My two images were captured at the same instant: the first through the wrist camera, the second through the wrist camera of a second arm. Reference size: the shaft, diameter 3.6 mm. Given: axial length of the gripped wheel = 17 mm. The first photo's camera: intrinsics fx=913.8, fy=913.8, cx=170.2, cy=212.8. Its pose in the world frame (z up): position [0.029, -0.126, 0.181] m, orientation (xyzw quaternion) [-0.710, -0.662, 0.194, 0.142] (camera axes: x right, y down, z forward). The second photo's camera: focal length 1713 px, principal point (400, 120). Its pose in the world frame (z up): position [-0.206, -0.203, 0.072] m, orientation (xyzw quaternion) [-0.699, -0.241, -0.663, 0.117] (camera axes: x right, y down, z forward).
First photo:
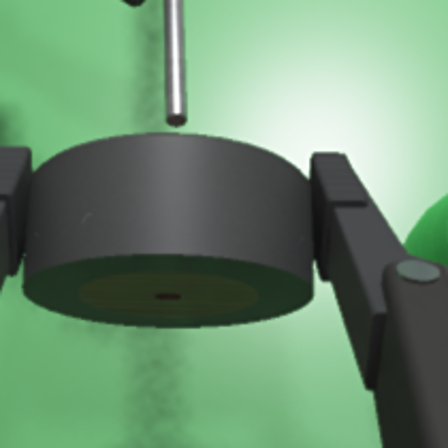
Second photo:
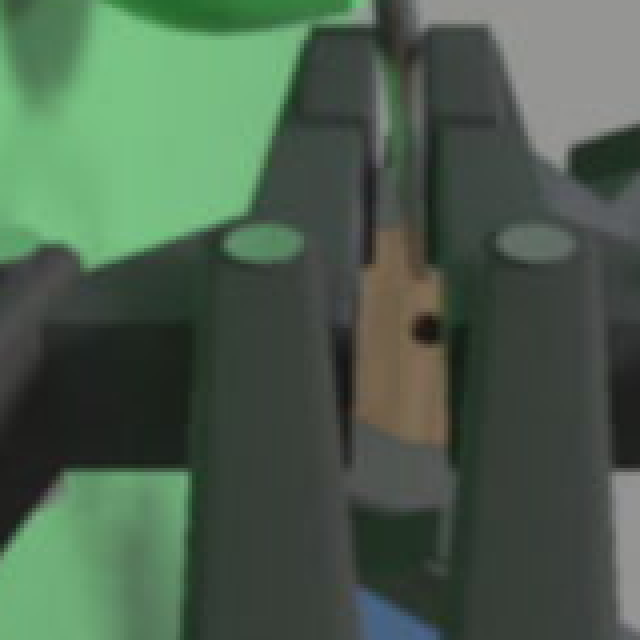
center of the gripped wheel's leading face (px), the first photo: (170, 188)
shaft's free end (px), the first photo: (176, 121)
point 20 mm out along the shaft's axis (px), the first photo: (179, 232)
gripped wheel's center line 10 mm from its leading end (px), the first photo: (169, 252)
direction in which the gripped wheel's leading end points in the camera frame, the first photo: [0.02, -0.94, 0.34]
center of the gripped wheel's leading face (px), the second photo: (428, 329)
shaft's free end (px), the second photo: (424, 266)
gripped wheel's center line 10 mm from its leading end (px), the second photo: (414, 368)
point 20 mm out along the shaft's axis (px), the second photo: (433, 348)
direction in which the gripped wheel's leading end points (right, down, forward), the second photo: [0.14, -0.53, -0.84]
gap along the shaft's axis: 12.4 mm
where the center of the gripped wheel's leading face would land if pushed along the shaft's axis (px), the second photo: (421, 277)
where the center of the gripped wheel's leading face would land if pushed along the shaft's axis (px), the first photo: (168, 122)
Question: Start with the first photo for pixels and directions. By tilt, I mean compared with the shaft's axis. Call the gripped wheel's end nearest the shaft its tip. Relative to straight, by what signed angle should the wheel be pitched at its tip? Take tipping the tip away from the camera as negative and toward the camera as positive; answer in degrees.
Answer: -11°
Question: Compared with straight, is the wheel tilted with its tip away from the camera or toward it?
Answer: It's tilted with its tip toward the camera.
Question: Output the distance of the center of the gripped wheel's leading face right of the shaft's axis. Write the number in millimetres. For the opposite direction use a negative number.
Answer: -1.2
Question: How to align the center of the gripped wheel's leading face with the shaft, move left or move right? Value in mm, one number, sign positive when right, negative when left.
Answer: 1.2
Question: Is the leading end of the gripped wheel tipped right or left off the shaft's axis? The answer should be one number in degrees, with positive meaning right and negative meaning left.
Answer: 2
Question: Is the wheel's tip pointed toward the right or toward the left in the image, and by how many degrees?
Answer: Toward the right, 2°
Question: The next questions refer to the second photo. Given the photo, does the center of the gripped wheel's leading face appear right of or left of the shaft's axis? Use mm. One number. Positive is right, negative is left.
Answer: -0.4
